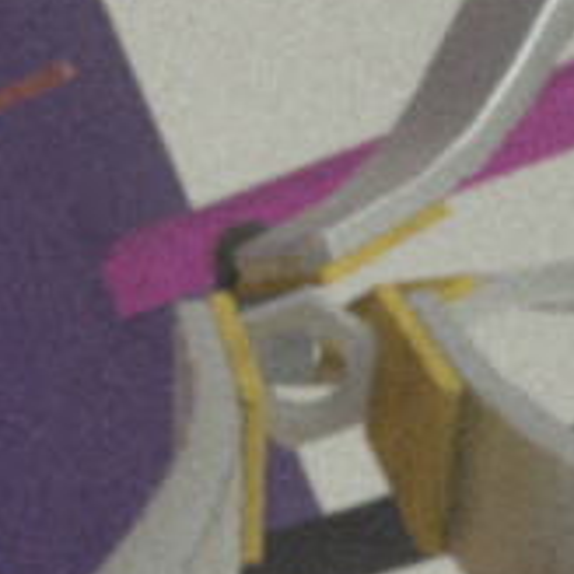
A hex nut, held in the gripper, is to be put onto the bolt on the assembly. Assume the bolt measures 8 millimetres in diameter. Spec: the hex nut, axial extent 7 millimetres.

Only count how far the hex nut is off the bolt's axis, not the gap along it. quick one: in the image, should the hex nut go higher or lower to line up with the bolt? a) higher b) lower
b

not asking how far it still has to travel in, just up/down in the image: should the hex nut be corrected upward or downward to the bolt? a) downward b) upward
a

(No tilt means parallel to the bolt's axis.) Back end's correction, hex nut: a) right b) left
a

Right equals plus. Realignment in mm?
-1 mm

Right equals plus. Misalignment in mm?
1 mm
